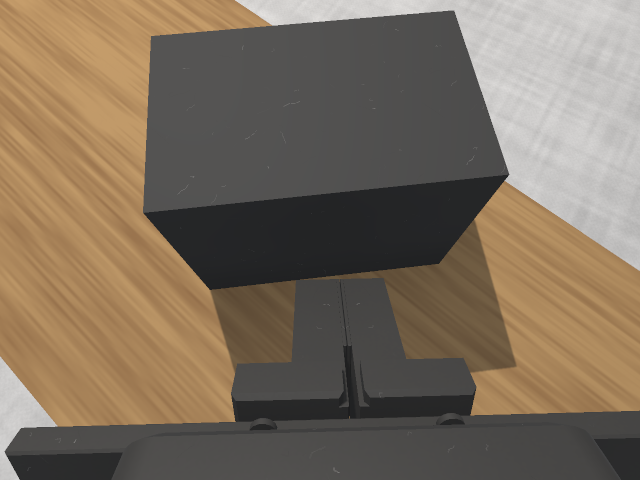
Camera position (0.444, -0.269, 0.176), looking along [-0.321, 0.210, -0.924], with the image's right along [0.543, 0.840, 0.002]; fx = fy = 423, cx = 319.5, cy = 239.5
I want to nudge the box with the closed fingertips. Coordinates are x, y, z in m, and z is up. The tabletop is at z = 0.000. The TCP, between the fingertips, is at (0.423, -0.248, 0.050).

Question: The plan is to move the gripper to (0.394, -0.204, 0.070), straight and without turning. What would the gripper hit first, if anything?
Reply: The box

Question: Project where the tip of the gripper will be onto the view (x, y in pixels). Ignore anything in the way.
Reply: (411, 136)

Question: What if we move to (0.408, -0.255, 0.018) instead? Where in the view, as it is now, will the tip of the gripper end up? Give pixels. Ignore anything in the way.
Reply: (299, 307)
